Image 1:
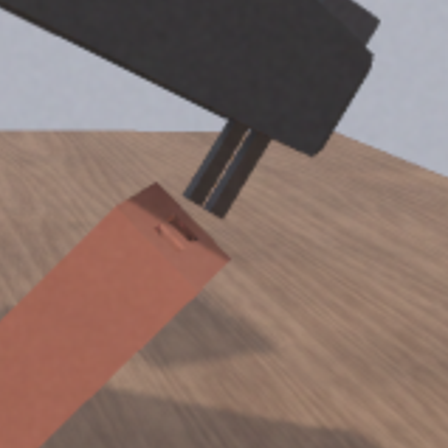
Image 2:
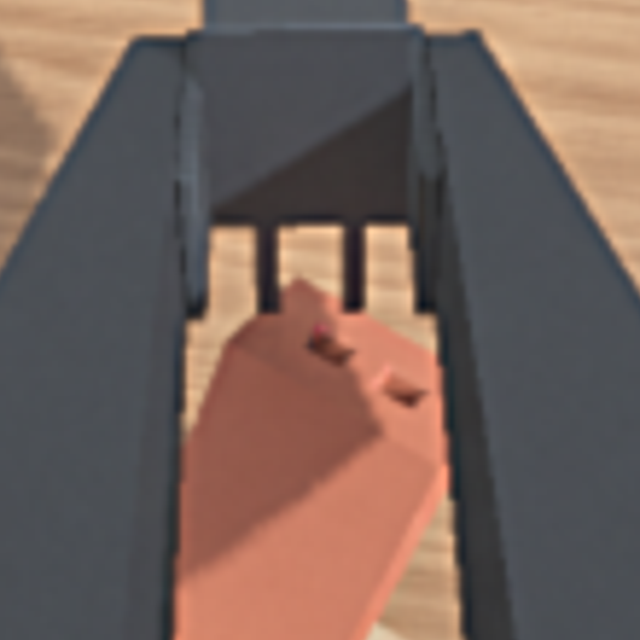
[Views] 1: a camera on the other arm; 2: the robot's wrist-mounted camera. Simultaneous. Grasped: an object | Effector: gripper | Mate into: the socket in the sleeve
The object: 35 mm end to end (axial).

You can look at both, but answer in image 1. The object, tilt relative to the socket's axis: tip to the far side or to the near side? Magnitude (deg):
Near side, 15°
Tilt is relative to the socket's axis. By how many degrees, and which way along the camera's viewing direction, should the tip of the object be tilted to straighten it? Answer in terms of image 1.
15° away from the camera
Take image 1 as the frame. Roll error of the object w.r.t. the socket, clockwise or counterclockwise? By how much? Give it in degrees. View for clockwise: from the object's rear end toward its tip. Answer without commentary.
Counterclockwise, 29°
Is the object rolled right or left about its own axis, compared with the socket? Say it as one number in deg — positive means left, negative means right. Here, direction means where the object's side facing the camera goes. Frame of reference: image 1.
-29
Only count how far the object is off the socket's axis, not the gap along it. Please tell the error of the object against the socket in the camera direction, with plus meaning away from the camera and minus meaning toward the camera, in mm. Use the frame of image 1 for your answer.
+7.2 mm
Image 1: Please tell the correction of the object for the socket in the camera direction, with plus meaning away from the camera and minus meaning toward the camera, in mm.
-7.2 mm
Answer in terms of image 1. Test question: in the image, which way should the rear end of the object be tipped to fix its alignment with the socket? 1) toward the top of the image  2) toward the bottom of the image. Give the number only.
2
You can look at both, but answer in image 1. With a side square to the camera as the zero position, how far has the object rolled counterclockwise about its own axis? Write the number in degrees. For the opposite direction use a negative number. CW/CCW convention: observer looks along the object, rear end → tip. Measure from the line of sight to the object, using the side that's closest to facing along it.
25
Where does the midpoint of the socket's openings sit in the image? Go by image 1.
(176, 233)
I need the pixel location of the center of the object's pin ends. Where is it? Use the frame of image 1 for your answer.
(201, 207)
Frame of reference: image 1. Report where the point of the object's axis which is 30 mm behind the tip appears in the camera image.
(313, 24)
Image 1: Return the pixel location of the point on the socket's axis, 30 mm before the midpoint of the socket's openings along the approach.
(334, 79)
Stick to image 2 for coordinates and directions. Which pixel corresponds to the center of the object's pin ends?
(310, 305)
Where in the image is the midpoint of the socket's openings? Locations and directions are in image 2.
(365, 366)
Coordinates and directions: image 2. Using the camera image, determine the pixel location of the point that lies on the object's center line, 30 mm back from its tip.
(305, 43)
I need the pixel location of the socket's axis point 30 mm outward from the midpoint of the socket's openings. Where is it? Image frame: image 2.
(480, 106)
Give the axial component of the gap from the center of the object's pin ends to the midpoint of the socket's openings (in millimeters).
3.2 mm
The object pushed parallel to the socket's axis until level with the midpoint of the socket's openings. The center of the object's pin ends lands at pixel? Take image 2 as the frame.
(300, 330)
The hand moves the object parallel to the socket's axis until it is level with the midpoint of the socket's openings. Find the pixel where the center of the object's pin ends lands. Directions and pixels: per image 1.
(185, 223)
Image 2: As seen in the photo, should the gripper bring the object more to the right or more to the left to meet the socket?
It should bring it more to the right.
